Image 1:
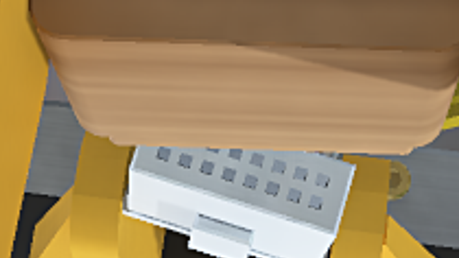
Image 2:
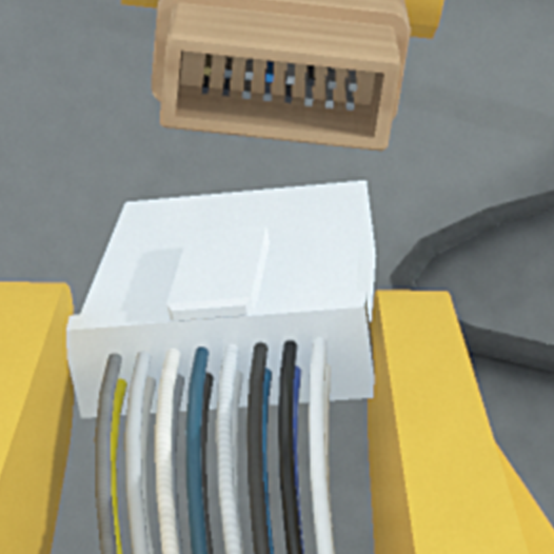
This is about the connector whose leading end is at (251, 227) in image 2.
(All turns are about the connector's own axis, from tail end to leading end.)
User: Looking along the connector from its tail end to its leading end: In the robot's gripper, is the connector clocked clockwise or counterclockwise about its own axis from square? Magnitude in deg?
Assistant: 9° counterclockwise
